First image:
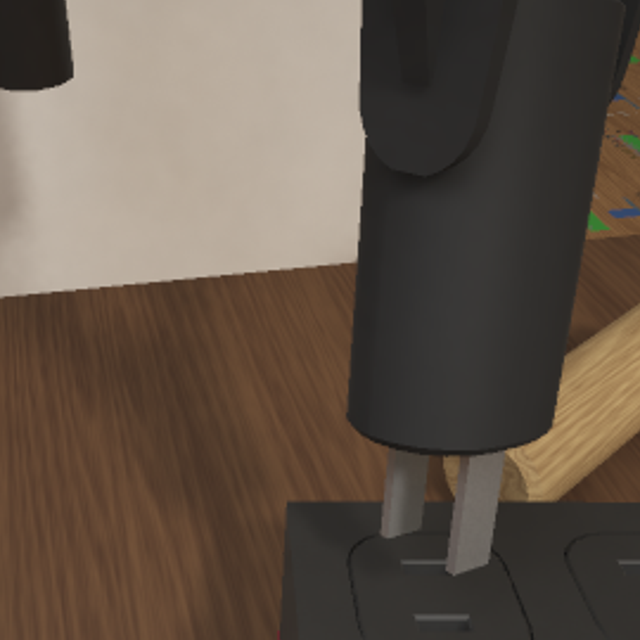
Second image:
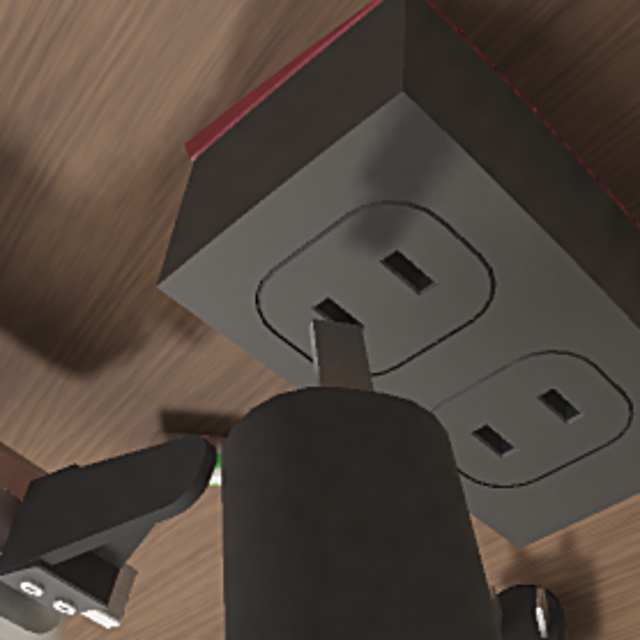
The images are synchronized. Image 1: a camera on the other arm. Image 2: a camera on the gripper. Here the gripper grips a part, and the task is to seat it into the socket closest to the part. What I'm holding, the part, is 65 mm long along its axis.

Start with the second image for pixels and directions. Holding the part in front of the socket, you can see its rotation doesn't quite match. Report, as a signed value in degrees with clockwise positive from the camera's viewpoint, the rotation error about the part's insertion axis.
-31.8 degrees
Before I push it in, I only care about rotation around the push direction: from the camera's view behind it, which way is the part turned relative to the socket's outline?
Counterclockwise
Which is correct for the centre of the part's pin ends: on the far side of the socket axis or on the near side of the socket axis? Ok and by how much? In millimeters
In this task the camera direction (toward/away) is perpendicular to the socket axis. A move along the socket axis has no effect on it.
far side, 1.5 mm
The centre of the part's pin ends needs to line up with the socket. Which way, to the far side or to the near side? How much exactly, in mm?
near side, 1.5 mm
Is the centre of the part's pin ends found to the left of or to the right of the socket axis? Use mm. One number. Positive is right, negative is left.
-5.9
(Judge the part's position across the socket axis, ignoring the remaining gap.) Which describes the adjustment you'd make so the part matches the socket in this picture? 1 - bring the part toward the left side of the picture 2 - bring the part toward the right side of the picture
2
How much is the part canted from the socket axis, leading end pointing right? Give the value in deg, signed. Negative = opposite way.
-8.6
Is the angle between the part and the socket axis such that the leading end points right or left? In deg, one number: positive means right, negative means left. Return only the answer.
-8.6
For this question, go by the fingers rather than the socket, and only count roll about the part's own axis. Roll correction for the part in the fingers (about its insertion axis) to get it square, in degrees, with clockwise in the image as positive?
-13.8°
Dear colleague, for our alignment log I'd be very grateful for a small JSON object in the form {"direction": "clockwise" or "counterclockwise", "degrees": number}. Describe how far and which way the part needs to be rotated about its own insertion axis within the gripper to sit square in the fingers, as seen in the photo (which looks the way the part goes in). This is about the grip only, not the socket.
{"direction": "counterclockwise", "degrees": 13.8}
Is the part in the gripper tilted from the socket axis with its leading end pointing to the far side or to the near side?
far side
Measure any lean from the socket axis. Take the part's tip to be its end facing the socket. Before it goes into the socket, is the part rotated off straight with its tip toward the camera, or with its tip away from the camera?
It's rotated with its tip away from the camera.
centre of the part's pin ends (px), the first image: [432, 551]
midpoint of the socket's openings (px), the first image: [435, 594]
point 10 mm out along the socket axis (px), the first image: [445, 541]
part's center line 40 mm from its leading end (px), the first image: [469, 244]
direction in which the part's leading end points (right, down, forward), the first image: [-0.02, 0.91, 0.41]
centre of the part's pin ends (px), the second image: [323, 365]
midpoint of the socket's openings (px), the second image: [374, 296]
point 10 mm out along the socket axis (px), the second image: [370, 347]
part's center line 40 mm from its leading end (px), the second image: [357, 609]
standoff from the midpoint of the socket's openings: 12.3 mm
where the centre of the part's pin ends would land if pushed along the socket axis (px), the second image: [330, 300]
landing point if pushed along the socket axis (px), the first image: [419, 617]
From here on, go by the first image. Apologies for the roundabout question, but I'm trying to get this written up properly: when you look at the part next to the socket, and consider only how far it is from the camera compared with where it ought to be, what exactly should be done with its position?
Move it farther from the camera
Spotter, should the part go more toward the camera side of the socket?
No
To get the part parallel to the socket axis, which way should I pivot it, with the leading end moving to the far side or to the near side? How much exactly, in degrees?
far side, 11.9°
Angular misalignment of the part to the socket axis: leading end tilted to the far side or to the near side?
near side
